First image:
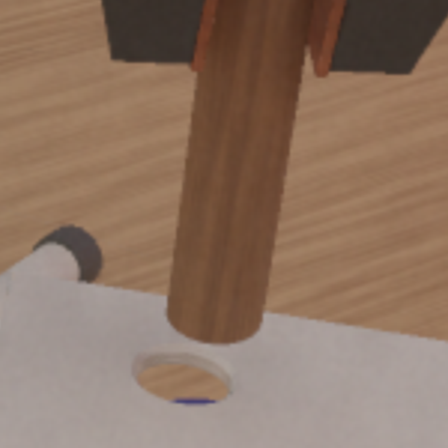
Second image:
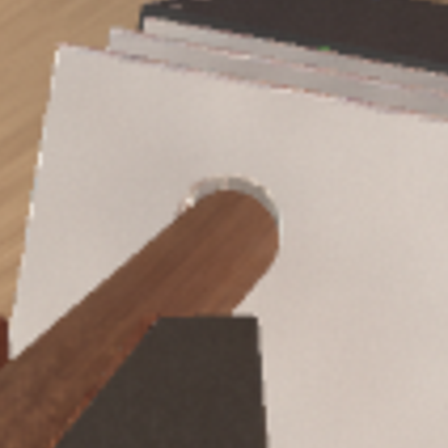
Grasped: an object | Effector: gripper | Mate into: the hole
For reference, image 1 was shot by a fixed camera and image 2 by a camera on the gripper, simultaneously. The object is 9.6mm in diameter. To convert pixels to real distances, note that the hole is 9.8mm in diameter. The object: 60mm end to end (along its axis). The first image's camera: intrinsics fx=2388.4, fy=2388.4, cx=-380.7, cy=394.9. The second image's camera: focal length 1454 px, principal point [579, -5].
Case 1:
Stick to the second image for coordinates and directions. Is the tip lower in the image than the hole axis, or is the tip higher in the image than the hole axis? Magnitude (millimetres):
0.5 mm higher
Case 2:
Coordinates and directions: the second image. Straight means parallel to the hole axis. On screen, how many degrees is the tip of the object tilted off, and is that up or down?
4°, up
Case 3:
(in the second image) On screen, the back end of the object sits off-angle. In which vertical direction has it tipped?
Down
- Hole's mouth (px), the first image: [184, 373]
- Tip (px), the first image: [213, 315]
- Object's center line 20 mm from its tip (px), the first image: [237, 151]
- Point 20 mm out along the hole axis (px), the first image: [214, 208]
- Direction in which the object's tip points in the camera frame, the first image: [0.04, 0.78, 0.63]
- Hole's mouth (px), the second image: [228, 226]
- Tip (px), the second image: [229, 238]
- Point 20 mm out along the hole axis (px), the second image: [168, 280]
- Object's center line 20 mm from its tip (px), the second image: [156, 312]
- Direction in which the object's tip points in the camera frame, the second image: [0.07, -0.14, 0.99]
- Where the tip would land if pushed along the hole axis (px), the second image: [248, 221]
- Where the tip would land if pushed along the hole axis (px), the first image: [203, 372]
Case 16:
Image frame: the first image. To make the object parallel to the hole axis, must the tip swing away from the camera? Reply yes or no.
No
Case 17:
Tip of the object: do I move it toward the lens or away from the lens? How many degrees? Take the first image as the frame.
Toward the lens, 4°
